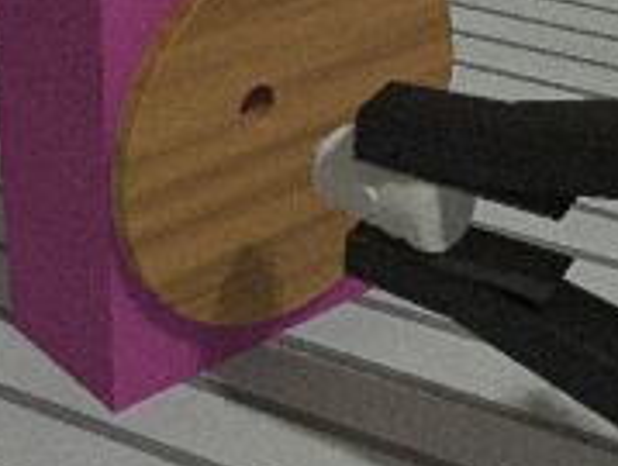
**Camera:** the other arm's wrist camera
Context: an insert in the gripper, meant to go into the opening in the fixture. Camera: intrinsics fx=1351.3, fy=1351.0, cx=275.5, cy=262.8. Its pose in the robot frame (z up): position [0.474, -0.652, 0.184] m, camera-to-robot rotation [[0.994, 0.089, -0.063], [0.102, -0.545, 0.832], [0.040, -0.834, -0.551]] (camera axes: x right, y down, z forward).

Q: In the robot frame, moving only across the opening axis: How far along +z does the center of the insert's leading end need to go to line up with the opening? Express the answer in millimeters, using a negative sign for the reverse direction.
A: 0

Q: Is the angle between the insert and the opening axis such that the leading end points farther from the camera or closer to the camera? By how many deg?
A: farther, 2.3°

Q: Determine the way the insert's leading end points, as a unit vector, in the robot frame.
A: [-0.73, 0.68, -0.07]

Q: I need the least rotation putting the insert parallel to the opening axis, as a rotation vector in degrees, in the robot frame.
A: [3, 3, 0]

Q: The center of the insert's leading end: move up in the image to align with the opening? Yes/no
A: yes

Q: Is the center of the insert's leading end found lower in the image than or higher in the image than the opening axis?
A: lower

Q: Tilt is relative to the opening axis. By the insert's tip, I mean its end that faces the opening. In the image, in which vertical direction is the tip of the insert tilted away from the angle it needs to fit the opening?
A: Down

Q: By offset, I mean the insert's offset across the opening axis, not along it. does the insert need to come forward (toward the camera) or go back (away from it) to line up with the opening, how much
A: back, 2 mm
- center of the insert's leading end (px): (322,154)
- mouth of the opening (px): (257,106)
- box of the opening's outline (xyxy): [240, 85, 274, 126]
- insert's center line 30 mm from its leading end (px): (444,211)
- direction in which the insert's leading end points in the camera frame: [-0.66, -0.38, 0.65]
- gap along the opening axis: 22 mm
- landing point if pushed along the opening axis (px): (246,110)
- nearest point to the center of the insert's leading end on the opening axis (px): (333,149)
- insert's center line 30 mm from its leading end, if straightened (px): (442,222)
